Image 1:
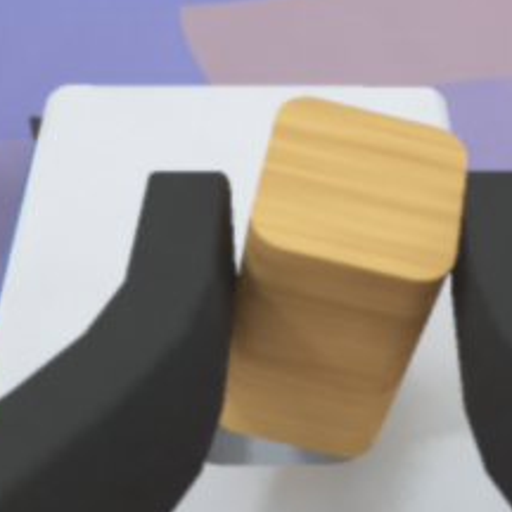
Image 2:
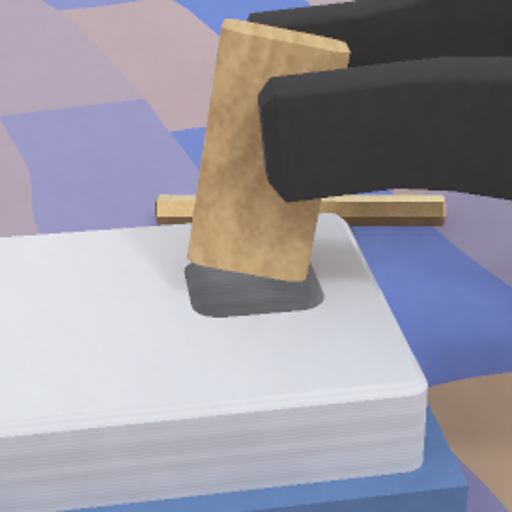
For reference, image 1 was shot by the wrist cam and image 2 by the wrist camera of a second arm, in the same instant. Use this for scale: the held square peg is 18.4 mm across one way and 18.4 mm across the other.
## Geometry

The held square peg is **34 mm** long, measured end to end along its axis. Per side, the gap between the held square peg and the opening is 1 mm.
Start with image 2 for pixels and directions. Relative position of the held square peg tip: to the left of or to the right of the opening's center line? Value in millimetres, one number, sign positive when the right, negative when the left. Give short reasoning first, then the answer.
Bottom at [247, 256], opening at [252, 283]
Gap along the axis ≈ 3.1 mm
Pushed straight in, it lands at [248, 274]
Its miss has a component of 4.1 px to the left
Scale that way ≈ 6.37 px/mm
Offset = 4.1 / 6.37 = 0.6 mm
=> -0.6
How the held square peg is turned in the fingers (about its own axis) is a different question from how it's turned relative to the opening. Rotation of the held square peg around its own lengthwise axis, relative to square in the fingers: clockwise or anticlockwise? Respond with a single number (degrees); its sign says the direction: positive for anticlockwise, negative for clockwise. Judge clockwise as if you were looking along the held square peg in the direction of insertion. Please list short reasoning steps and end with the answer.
Across its bottom, its midline runs from [189, 246] to [305, 267]
Square in the fingers, that would run from [189, 249] to [304, 264]
So it's rolled about 9° clockwise
=> -9
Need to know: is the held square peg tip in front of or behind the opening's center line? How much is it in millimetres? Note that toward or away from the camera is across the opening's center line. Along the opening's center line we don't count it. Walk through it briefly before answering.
Image 2: bottom at [247, 256], opening at [252, 283]
Image 1: bottom at [304, 373], opening at [277, 394]
Let g be the gap along the axis, d the offset away from image 2's camera, and s the offset to the right in image 2
s ≈ -0.6 mm
In image 2 it looks 4.1 mm out along the axis: 0.89 g + 0.45 d = 4.1
In image 1 it looks 3.0 mm across the axis (right is positive): 0.99 d - 0.12 s = 3.0
Solving: g = 3.1 mm, d = 3.0 mm
=> 3.0 mm behind
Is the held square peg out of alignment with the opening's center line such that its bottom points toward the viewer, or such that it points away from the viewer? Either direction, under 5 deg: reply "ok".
toward
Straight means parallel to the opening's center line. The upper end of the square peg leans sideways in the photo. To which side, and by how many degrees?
Right, 11°
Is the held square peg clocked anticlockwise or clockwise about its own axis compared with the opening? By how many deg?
10 deg clockwise
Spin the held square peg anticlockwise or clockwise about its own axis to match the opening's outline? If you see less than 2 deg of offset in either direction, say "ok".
anticlockwise
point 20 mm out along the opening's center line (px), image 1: [277, 261]
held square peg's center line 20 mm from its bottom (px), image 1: [336, 270]
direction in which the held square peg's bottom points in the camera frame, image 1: [-0.18, 0.59, 0.79]
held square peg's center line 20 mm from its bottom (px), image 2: [269, 129]
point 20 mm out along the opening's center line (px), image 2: [248, 160]
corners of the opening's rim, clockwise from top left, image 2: [181, 260], [305, 250], [329, 308], [194, 320]
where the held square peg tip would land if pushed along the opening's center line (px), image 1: [303, 392]
